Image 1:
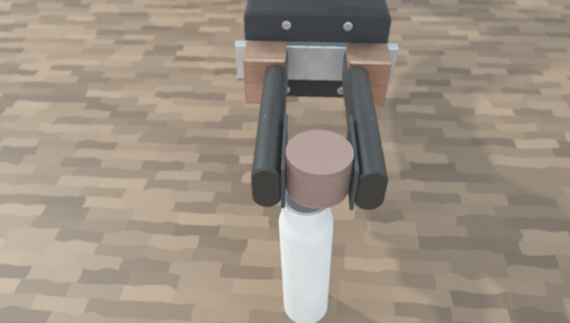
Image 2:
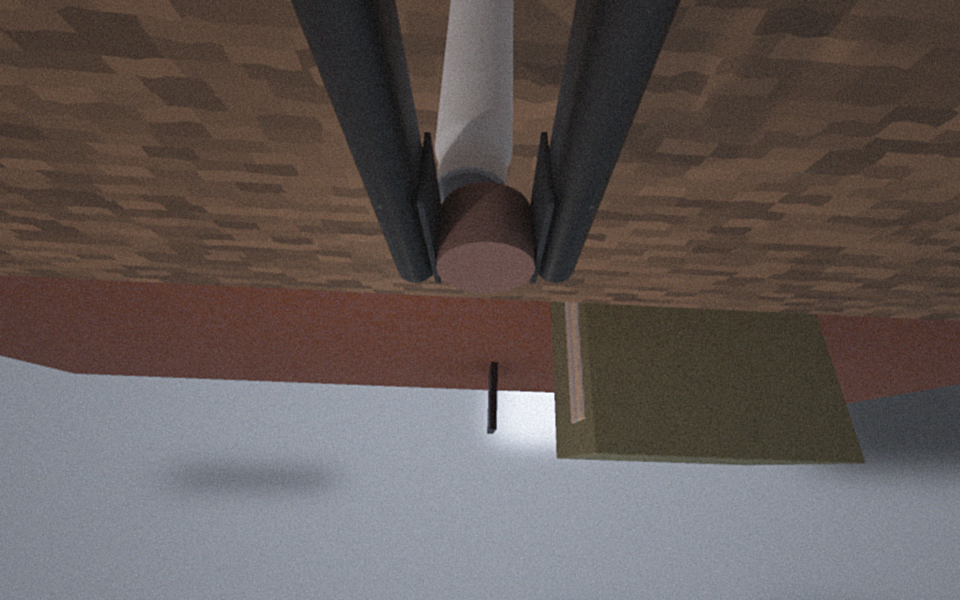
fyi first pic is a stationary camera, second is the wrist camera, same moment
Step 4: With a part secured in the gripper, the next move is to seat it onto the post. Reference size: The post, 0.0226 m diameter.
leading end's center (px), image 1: (317, 185)
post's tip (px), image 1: (306, 197)
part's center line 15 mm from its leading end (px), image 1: (319, 160)
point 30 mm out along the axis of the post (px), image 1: (306, 149)
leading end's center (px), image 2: (485, 213)
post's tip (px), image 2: (471, 193)
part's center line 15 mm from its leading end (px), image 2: (485, 254)
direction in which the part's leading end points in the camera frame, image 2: [0.00, -0.90, 0.44]
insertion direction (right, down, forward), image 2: [0.03, -0.92, 0.40]
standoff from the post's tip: 7.8 mm
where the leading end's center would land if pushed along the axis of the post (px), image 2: (486, 193)
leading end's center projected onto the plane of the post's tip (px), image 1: (316, 197)
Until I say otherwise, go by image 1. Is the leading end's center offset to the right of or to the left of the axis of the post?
right
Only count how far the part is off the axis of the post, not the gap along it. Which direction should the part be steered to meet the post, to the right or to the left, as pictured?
It should be steered to the left.
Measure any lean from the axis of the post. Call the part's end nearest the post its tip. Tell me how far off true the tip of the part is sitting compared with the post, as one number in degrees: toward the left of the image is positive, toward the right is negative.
2°
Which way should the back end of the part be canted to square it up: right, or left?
It should be canted left.
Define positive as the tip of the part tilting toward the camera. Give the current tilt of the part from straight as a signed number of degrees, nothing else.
3
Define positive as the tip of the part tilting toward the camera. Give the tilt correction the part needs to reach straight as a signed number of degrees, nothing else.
-3
